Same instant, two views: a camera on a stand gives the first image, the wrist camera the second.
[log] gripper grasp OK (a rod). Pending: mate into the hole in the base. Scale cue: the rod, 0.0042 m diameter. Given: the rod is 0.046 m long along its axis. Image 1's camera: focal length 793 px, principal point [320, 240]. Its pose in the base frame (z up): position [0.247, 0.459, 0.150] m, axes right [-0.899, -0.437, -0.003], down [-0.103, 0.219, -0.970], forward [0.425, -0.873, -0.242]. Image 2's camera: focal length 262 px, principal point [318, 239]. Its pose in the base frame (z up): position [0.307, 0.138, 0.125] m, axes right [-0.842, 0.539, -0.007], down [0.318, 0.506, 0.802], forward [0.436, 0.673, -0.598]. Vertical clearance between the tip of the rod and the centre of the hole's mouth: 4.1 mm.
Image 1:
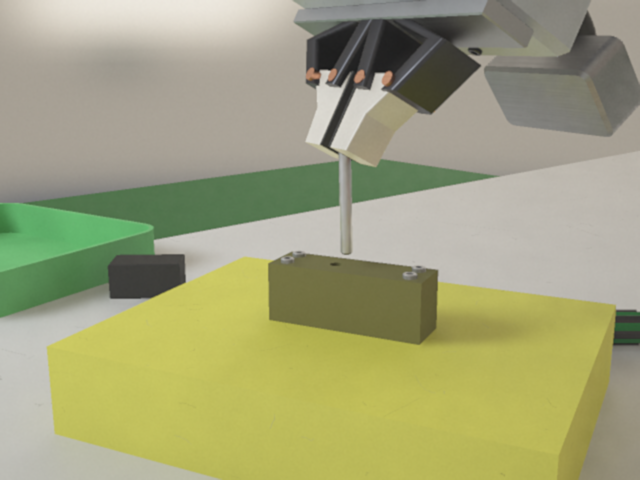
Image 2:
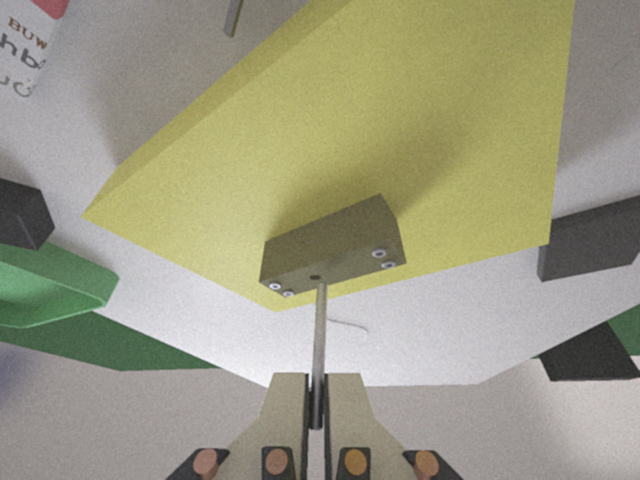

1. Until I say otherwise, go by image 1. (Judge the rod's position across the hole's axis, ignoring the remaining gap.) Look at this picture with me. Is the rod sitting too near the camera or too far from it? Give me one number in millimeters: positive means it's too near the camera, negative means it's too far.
+1 mm

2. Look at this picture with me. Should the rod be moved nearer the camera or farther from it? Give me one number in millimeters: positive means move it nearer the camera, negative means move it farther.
-1 mm

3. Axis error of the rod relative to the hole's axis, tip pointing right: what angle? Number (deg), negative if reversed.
1.4
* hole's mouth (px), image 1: [336, 264]
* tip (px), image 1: [346, 254]
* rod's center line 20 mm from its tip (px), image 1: [345, 197]
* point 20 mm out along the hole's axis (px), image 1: [336, 208]
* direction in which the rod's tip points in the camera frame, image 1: [0.03, 0.98, 0.20]
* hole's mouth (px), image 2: [315, 277]
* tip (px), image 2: [322, 283]
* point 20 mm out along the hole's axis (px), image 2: [314, 327]
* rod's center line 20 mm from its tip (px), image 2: [319, 337]
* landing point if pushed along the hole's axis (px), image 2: [322, 274]
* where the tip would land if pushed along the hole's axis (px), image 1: [346, 265]
